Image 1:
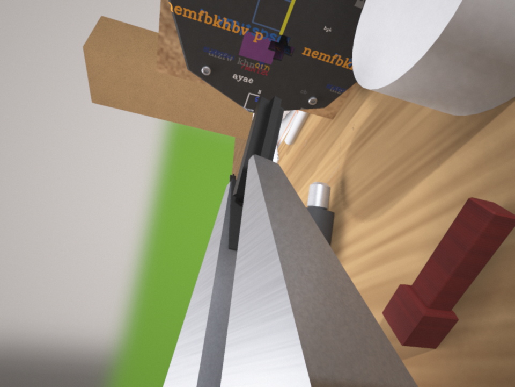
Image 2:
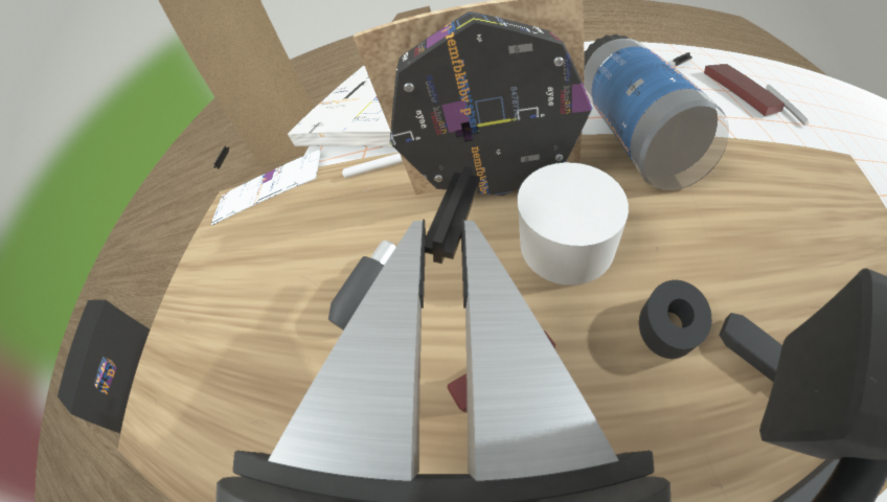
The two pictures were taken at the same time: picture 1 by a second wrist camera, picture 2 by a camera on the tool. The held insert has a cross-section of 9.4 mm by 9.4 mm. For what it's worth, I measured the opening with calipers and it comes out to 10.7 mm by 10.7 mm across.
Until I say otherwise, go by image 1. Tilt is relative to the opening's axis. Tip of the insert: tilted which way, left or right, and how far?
13.6° to the right
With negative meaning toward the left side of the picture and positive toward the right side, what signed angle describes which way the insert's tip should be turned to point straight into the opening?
-13.6°
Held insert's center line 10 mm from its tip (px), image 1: [265, 128]
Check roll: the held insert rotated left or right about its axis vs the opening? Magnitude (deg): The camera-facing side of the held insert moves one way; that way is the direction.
12.8 degrees right
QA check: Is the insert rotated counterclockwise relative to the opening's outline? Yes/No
No
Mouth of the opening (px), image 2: [467, 132]
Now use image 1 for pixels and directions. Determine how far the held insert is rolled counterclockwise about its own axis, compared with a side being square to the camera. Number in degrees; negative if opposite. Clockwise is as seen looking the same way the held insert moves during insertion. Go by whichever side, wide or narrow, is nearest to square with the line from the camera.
-22.5
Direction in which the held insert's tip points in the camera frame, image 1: [0.22, -0.90, 0.38]
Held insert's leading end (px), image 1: [271, 104]
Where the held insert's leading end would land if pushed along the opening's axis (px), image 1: [268, 51]
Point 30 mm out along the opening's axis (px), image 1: [285, 90]
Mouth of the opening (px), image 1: [281, 48]
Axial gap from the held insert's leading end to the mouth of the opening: 36.4 mm
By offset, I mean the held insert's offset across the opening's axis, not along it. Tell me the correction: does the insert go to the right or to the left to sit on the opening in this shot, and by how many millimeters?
To the right, 5.3 millimeters
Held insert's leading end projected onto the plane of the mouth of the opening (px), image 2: [459, 124]
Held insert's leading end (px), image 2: [467, 177]
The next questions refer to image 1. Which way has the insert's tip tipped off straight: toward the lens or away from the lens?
Toward the lens, by 13.4°.
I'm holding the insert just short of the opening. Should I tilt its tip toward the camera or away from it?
Away from the camera.
